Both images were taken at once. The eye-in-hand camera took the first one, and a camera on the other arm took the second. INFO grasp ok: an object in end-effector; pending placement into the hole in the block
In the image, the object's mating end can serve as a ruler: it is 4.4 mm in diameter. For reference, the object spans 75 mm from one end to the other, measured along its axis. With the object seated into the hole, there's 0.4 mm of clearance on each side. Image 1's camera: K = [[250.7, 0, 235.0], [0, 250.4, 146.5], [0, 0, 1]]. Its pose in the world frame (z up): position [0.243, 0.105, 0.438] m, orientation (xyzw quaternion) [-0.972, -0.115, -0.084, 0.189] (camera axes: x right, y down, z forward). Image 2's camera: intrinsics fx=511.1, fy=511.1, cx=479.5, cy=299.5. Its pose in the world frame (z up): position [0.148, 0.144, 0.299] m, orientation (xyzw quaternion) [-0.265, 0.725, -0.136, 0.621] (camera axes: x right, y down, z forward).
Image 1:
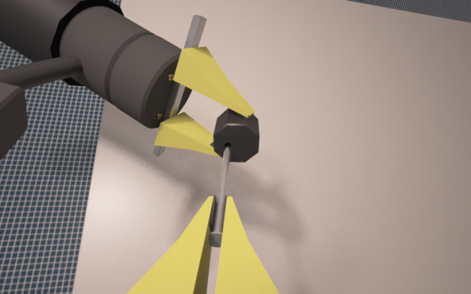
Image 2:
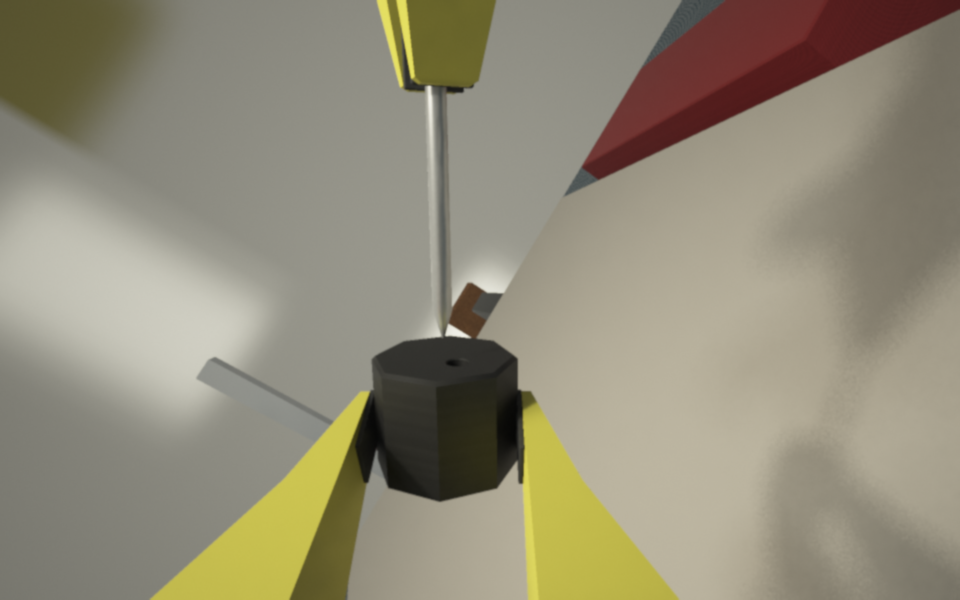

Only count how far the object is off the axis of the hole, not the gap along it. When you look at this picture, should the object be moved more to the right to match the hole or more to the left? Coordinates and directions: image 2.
right
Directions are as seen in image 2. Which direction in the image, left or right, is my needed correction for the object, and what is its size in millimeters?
Right, 3.0 mm
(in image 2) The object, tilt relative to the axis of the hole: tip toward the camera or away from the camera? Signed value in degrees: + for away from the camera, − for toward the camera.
0
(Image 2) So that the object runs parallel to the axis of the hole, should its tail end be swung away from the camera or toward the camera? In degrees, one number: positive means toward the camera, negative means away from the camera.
0
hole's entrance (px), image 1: (227, 146)
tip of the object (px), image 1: (227, 147)
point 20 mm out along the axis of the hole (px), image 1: (225, 162)
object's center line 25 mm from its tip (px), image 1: (225, 169)
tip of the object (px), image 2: (443, 337)
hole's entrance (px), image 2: (457, 362)
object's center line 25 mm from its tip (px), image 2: (439, 225)
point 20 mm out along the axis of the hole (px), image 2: (455, 276)
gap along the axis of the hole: 6.2 mm
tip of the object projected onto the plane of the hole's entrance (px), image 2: (444, 363)
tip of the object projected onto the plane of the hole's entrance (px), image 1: (228, 142)
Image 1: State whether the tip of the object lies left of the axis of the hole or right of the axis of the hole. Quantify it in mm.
0.0 mm
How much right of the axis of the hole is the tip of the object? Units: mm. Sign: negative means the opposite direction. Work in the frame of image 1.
0.0
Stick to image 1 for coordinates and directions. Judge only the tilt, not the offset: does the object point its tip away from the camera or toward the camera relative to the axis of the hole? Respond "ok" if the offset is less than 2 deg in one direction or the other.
ok
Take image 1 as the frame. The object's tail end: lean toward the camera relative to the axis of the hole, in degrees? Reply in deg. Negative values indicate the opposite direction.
0
